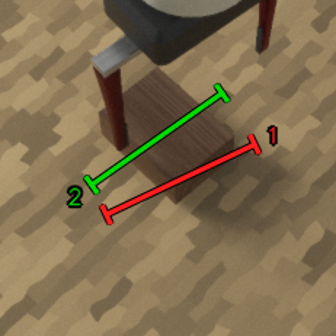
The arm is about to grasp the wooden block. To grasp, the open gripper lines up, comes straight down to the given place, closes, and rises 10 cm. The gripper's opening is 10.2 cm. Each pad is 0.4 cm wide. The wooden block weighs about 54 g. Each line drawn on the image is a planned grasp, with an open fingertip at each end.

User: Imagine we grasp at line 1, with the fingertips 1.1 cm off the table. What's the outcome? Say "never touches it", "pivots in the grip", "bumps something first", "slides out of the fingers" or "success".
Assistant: slides out of the fingers
